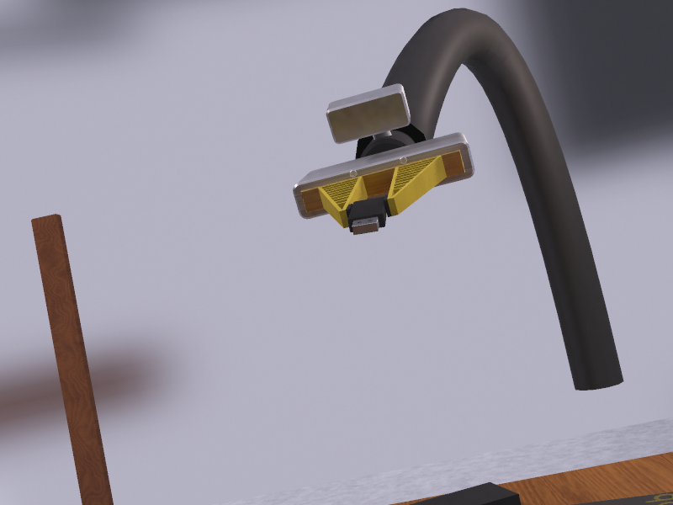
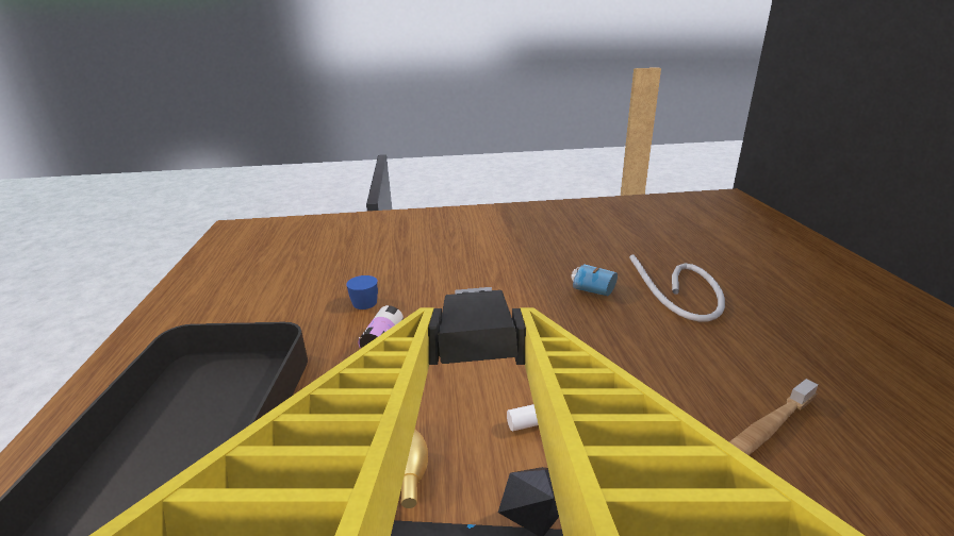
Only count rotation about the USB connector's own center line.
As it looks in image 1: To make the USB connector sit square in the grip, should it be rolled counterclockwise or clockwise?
Counterclockwise

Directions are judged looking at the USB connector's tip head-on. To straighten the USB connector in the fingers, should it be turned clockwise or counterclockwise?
Counterclockwise

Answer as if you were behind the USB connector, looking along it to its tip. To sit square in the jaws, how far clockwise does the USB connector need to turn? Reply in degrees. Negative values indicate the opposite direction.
5

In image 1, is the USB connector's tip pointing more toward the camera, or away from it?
Toward
